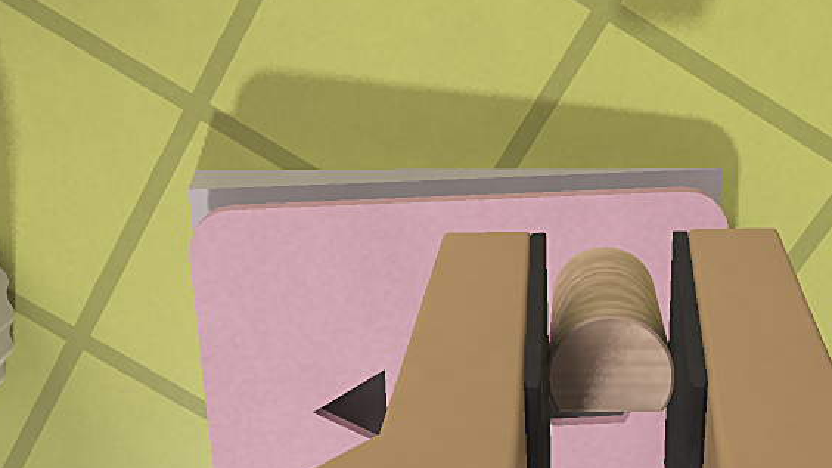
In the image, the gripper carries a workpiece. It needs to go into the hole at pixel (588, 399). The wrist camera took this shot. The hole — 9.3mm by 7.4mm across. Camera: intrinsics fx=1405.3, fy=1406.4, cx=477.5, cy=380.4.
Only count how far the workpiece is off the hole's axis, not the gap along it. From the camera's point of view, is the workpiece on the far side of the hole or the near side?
The near side
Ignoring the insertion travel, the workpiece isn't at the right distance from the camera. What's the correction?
Move it farther from the camera.
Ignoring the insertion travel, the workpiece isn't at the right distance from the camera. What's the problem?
It's too close to the camera.
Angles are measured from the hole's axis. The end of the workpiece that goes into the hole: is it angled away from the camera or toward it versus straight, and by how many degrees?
Away from the camera, 8°
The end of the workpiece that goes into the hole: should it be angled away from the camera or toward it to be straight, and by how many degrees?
Toward the camera, 8°
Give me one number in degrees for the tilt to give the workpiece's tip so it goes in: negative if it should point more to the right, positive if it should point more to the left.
+4°
